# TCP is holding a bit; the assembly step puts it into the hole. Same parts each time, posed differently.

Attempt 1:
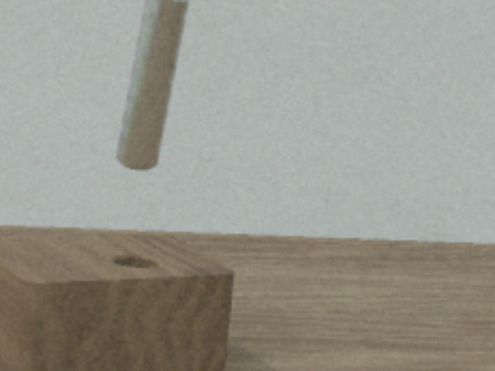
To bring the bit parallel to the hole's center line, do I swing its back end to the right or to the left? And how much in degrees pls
Left, 6 deg
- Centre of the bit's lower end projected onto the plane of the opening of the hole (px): [128, 259]

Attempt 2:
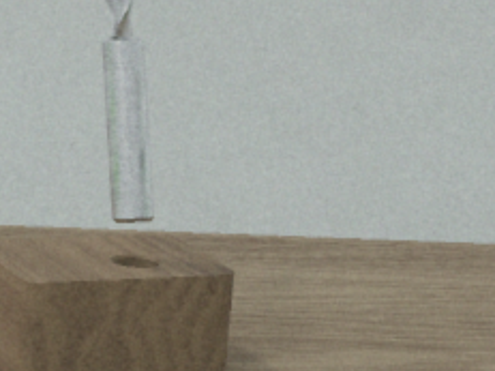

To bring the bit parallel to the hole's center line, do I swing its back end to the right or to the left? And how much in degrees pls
Right, 8 deg
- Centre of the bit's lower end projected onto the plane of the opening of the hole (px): [130, 259]
